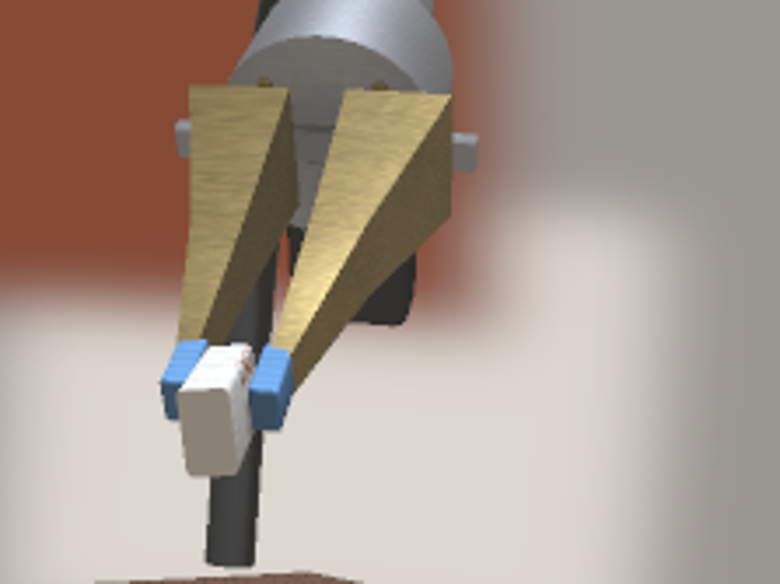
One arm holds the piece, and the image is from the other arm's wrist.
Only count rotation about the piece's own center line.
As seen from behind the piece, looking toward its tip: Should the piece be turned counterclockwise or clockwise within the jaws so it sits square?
Counterclockwise
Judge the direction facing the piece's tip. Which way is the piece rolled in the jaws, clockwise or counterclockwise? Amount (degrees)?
7° counterclockwise
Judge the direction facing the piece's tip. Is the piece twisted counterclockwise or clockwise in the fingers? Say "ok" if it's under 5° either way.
Counterclockwise
